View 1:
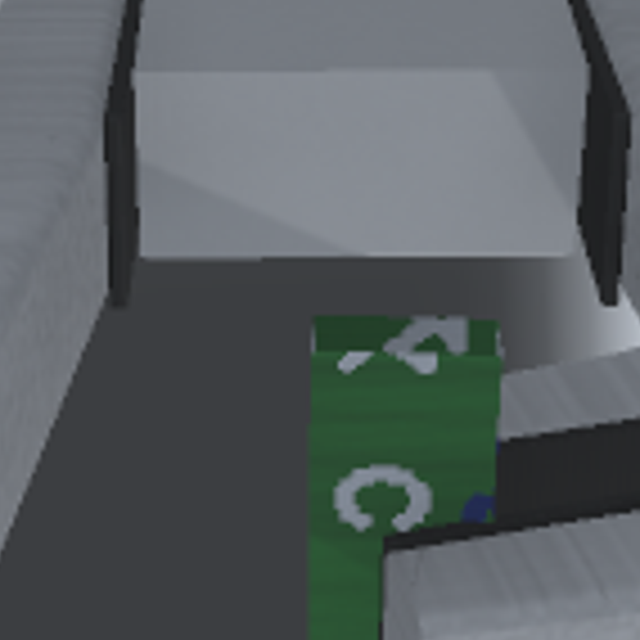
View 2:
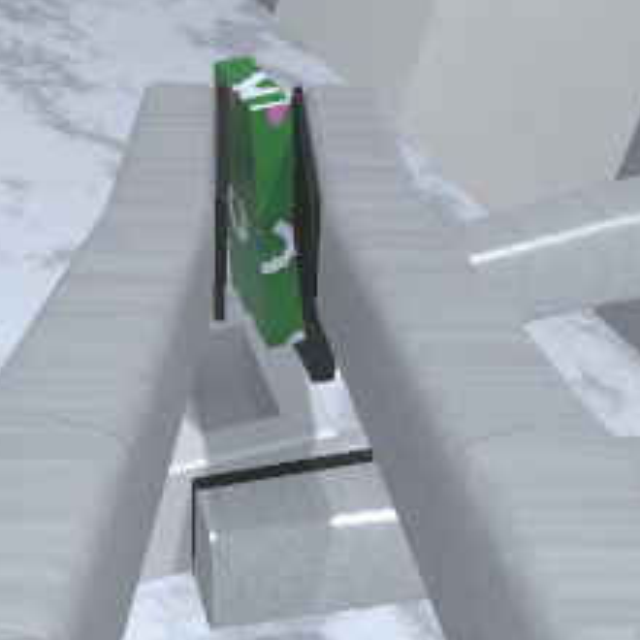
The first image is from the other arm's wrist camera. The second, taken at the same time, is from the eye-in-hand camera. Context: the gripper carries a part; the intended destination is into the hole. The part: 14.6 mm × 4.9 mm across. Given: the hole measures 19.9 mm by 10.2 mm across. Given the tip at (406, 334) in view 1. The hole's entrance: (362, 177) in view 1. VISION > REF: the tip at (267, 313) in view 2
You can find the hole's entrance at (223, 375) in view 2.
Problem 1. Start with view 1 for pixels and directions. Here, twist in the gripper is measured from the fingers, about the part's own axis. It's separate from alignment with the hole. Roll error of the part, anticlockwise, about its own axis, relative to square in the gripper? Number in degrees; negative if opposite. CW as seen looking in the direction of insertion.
17.1
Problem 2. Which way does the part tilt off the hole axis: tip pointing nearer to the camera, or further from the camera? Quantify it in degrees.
0.0°
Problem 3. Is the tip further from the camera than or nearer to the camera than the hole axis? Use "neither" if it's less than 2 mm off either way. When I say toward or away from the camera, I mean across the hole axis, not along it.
nearer
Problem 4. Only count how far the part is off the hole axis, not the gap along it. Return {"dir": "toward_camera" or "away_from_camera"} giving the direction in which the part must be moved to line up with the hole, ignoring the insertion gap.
{"dir": "away_from_camera"}
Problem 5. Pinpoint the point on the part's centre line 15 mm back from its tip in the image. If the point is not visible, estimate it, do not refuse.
(400, 484)
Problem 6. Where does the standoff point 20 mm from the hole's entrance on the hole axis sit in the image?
(357, 381)
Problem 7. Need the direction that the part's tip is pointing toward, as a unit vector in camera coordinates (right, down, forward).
[0.01, -0.91, -0.41]
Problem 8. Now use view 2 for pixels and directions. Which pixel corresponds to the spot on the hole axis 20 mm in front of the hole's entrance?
(211, 244)
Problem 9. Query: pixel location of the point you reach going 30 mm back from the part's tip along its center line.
(251, 99)
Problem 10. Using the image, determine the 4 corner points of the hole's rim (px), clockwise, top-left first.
(170, 339), (241, 324), (282, 415), (203, 433)
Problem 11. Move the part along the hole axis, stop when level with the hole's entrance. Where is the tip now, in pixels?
(272, 381)
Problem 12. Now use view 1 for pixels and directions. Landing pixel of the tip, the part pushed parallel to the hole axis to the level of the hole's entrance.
(410, 220)
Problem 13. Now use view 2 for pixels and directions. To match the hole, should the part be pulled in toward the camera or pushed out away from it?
Pushed out
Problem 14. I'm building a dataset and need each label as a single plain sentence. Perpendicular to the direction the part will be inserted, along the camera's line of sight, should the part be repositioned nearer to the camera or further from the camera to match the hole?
It should be repositioned further from the camera.
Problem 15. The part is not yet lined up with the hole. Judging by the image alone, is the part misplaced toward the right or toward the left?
Toward the right
